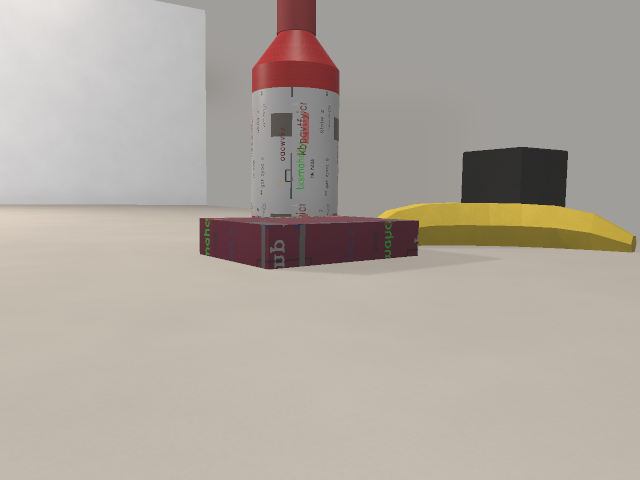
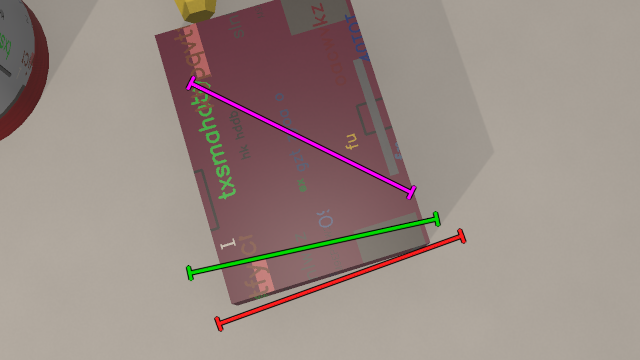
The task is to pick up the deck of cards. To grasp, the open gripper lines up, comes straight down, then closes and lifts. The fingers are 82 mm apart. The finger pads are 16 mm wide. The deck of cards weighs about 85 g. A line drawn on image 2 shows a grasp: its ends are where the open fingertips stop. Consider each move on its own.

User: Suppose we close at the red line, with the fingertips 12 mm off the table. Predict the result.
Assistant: It's held firmly, and lifts cleanly.

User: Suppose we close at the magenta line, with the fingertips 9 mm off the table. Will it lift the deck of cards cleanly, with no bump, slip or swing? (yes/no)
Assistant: no
